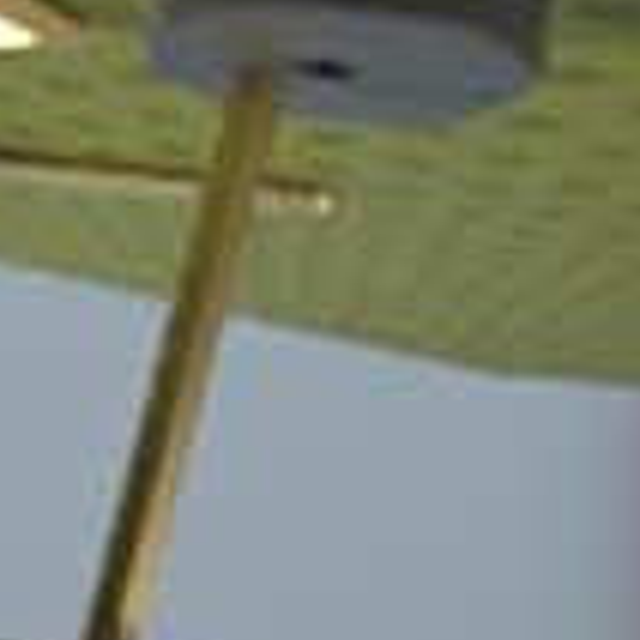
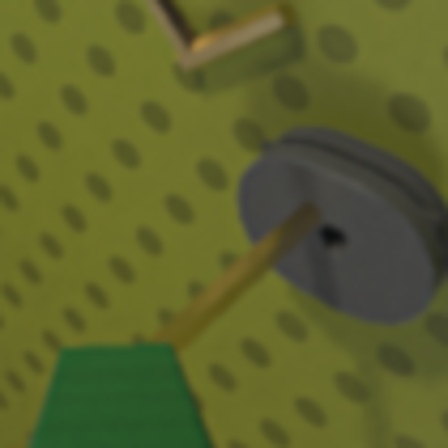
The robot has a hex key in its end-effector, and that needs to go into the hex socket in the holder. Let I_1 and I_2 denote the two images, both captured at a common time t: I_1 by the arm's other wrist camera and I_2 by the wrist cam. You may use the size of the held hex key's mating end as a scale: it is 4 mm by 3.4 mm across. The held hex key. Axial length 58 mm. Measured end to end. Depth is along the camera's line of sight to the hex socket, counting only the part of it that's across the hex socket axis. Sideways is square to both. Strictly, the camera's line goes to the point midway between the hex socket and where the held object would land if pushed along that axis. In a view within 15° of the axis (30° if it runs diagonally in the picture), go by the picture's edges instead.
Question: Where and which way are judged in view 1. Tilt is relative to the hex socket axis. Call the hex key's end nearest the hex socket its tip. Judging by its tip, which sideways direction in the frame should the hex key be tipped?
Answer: Left
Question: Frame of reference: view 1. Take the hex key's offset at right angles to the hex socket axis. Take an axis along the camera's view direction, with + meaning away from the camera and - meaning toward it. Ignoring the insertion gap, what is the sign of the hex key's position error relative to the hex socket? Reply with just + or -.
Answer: +
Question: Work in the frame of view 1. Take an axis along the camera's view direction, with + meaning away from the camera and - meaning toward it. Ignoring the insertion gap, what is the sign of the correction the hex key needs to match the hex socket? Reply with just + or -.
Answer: -
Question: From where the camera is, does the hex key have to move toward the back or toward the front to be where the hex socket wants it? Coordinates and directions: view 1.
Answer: front
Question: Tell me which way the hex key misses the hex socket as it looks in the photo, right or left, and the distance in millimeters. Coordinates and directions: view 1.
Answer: Left, 4 millimeters
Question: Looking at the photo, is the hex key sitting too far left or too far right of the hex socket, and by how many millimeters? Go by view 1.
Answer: Too far left, 4 mm
